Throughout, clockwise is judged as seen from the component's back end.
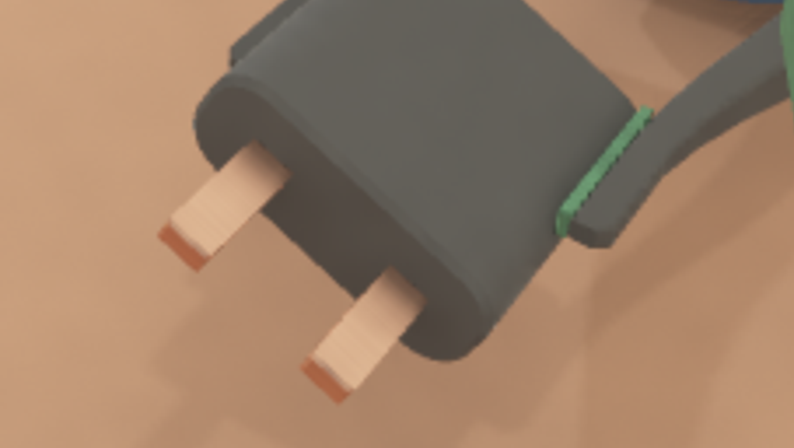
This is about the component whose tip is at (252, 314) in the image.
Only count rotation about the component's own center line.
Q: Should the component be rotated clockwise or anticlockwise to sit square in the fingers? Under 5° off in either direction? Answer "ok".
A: clockwise
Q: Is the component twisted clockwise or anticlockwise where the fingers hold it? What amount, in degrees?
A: anticlockwise, 24°
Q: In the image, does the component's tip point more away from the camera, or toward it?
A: toward
